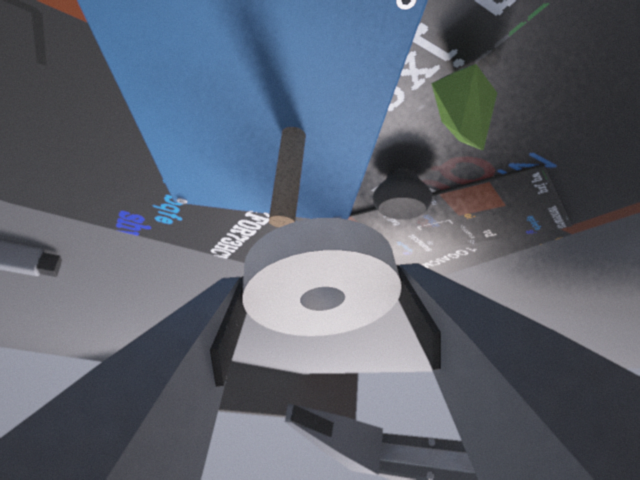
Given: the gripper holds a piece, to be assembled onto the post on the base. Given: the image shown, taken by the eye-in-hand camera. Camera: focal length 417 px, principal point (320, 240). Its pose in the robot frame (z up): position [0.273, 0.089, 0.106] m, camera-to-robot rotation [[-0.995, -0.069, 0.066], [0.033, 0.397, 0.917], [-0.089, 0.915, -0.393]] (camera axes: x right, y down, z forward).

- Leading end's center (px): (319, 267)
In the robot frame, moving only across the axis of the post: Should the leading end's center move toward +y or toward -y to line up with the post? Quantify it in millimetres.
7.7 mm +y
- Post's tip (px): (281, 222)
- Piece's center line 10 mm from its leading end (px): (322, 296)
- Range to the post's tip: 13.7 cm
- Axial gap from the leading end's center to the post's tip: 17.4 mm
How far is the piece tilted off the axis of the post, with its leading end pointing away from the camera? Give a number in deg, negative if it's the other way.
17
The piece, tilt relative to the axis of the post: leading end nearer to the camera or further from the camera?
Further
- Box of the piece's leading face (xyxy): [244, 217, 393, 306]
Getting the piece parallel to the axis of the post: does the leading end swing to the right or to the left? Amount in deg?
8° right
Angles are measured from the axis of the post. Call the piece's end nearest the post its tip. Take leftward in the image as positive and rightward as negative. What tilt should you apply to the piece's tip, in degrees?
-8°
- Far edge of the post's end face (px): (281, 227)
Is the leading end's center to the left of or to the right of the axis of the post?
Right
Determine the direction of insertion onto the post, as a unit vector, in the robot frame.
[0.00, 0.00, -1.00]
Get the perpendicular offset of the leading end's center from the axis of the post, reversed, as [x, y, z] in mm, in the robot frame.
[14.2, 7.7, 0.0]
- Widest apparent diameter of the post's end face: 27 px
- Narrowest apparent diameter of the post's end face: 11 px
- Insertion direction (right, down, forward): [0.09, -0.92, 0.39]
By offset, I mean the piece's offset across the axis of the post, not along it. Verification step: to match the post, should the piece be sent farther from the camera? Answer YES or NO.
YES
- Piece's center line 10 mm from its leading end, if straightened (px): (316, 300)
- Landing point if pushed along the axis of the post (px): (324, 214)
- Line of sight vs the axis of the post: 65°
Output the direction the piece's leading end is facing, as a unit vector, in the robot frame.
[0.18, 0.28, -0.95]
